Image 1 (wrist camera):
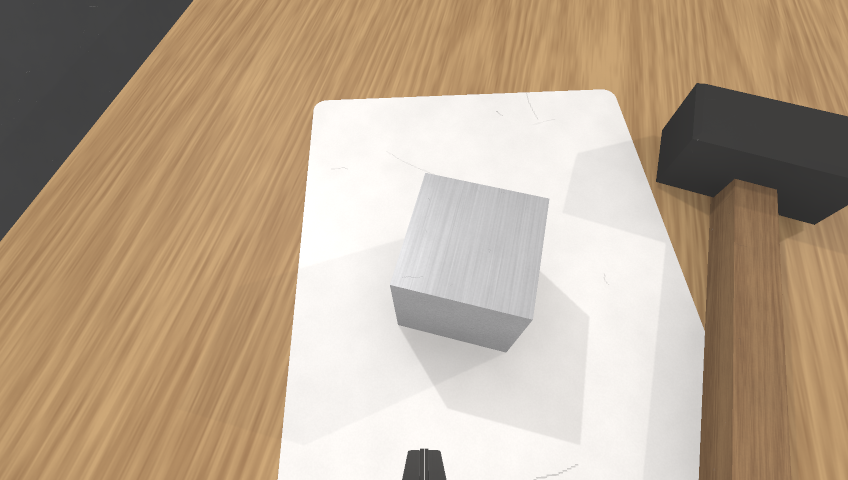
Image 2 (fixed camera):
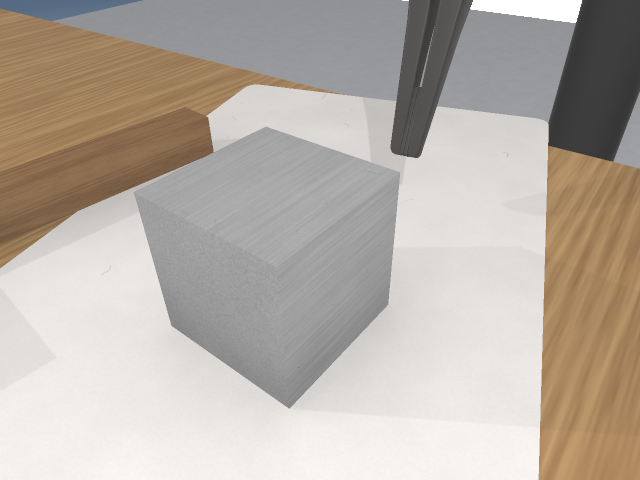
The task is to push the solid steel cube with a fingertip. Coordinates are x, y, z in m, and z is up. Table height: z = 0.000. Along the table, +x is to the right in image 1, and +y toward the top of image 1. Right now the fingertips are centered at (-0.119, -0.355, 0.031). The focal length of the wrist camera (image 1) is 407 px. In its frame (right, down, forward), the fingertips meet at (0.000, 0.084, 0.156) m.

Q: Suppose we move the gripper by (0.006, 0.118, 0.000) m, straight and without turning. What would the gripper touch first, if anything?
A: The solid steel cube
